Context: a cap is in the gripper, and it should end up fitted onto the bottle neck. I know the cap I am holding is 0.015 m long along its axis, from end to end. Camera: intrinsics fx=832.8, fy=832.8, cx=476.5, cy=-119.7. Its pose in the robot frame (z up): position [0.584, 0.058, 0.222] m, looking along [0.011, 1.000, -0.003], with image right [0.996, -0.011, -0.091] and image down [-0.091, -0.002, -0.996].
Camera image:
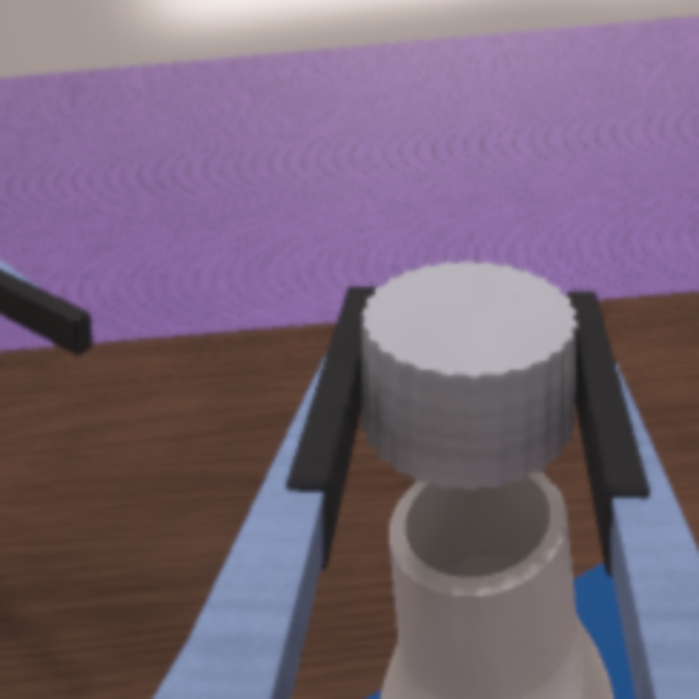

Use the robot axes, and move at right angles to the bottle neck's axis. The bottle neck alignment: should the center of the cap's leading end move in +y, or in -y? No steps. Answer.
-y
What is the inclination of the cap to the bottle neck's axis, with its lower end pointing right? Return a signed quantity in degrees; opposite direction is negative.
-6.2
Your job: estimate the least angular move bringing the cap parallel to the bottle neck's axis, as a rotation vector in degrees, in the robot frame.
[-1, -6, 0]
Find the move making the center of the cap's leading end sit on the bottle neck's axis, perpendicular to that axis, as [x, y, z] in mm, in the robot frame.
[0.1, -1.1, 0.0]
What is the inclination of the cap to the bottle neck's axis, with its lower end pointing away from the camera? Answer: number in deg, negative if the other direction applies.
1.0
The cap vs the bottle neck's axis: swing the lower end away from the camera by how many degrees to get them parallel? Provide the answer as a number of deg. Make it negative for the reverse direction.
-1.0
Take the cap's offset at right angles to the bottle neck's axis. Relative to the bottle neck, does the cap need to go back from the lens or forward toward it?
Forward toward the lens, 1 mm.
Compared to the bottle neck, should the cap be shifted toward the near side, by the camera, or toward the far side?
Toward the near side, 1 mm.
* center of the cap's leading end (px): (467, 411)
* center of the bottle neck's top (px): (477, 516)
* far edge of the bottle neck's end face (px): (472, 457)
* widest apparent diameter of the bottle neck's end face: 172 px
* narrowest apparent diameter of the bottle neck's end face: 130 px
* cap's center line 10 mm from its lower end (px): (469, 344)
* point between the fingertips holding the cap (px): (471, 318)
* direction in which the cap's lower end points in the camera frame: [-0.02, 1.00, 0.01]
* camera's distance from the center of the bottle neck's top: 15.4 cm
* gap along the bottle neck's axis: 15 mm
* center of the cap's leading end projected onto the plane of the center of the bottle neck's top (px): (476, 510)
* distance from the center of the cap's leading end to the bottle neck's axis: 1 mm
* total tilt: 6.3 degrees
